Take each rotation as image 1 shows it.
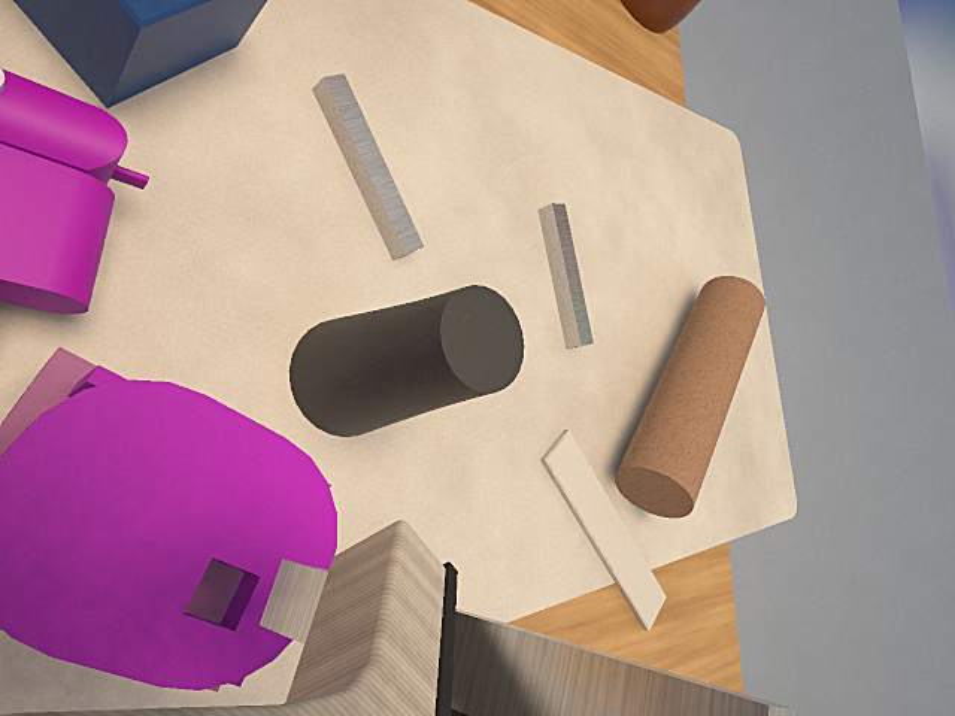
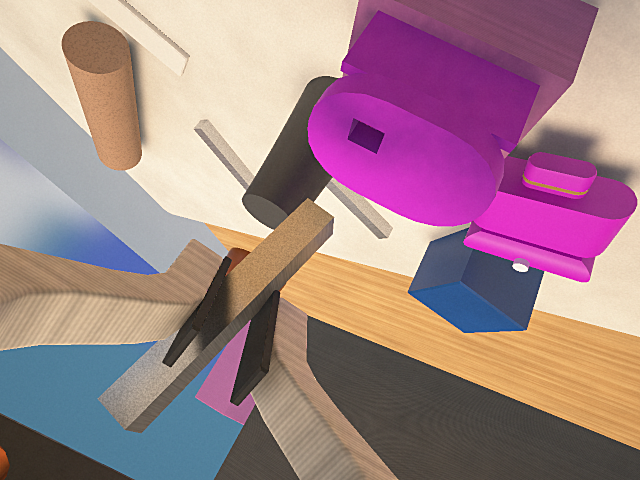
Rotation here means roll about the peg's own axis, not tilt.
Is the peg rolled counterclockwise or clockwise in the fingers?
Counterclockwise
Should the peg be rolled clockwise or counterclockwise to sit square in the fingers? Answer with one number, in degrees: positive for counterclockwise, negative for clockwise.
-28
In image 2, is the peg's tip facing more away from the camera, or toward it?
Away
